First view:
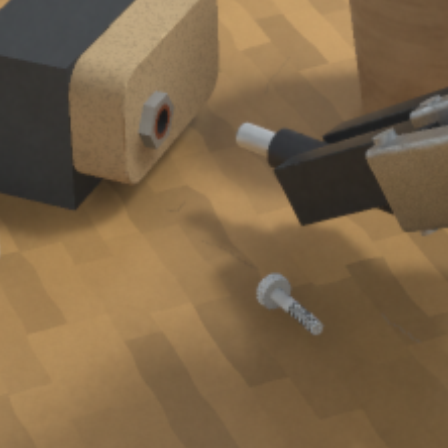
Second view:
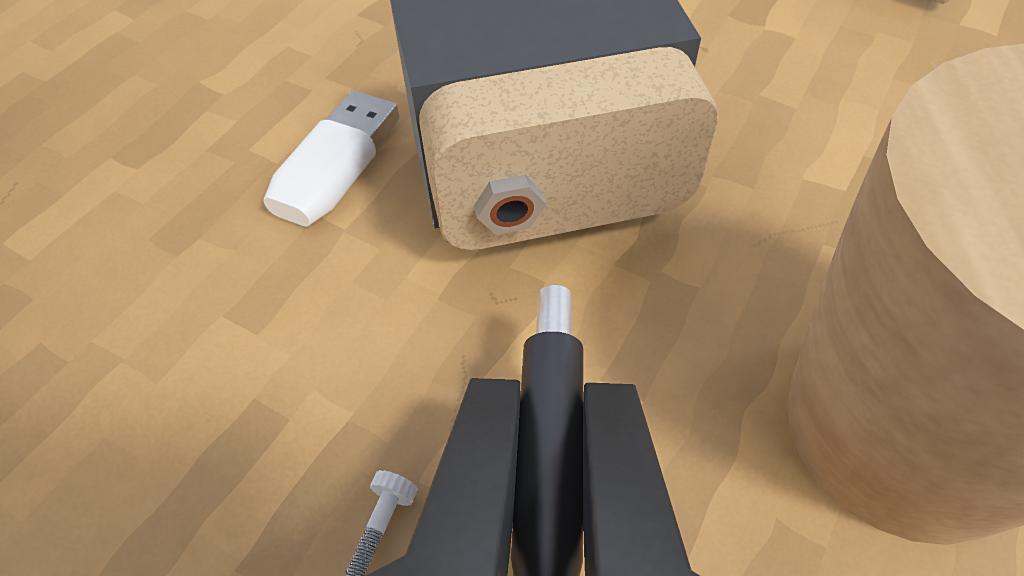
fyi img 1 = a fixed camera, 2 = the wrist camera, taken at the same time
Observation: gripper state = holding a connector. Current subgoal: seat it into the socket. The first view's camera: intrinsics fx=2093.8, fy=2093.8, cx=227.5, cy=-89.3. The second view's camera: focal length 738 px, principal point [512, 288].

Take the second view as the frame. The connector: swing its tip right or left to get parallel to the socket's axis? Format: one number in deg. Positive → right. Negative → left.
-15.8

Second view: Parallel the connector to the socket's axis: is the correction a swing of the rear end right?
Yes

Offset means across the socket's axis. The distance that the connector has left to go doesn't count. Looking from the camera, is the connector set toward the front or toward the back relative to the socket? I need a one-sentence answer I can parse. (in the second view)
It is set toward the back.

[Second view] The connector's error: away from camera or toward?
Away from the camera.

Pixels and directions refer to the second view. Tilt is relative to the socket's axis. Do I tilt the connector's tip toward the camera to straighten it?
Yes.

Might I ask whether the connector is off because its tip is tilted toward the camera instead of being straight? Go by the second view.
No

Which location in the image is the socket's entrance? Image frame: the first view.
[162, 121]

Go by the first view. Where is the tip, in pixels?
[241, 133]

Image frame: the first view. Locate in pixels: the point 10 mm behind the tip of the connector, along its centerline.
[276, 147]

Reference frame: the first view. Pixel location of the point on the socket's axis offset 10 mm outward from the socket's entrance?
[203, 130]

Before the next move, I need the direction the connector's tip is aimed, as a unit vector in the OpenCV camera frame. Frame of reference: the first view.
[-0.76, -0.23, 0.61]

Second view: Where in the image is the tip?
[555, 291]

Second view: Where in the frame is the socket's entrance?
[512, 211]

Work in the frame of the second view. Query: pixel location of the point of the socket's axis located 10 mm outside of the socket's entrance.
[525, 255]

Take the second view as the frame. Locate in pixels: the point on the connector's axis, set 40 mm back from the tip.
[547, 536]

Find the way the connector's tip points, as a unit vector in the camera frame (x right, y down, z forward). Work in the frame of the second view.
[0.06, -0.79, 0.61]

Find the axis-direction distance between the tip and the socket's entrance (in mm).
17.7 mm

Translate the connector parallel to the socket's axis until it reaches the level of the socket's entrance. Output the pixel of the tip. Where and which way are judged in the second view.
[528, 211]

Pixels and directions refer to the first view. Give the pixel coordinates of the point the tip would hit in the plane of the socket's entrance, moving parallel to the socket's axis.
[168, 117]
